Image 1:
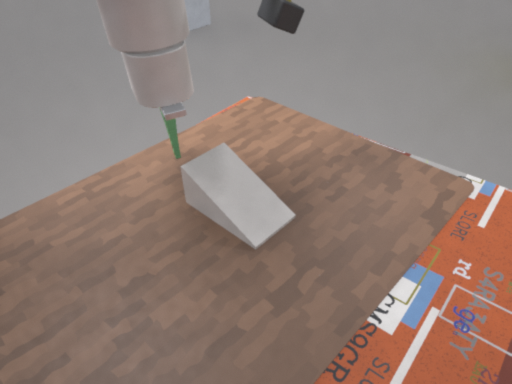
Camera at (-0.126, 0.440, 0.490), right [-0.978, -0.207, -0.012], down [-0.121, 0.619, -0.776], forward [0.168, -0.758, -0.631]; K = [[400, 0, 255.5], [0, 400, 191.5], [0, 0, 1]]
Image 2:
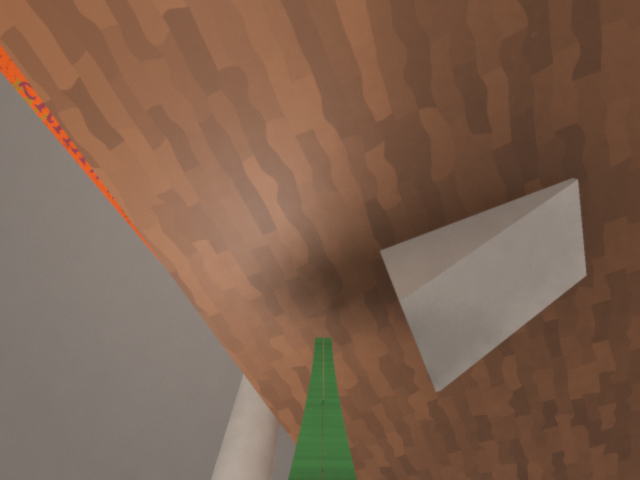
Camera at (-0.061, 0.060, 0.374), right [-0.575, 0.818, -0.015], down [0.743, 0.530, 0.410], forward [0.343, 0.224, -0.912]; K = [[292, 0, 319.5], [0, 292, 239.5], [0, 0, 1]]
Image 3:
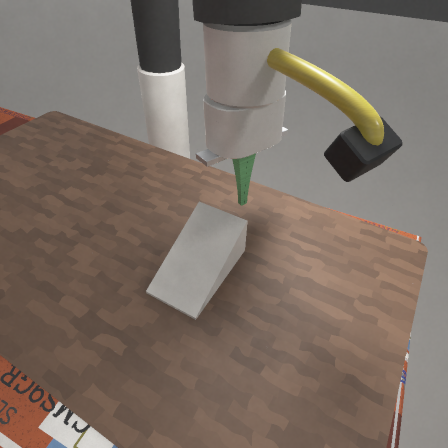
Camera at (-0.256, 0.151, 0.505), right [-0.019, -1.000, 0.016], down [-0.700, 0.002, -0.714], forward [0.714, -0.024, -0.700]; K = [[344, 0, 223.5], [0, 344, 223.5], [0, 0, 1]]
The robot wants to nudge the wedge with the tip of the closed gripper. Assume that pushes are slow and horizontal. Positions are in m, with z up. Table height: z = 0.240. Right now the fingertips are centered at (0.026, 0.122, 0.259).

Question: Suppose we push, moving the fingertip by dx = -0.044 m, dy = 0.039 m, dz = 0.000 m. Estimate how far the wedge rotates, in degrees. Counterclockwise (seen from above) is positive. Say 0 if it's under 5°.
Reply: 11

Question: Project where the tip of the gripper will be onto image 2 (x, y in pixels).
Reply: (442, 320)

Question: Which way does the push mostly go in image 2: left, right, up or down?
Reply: right

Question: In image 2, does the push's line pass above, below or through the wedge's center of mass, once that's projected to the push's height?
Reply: Below it
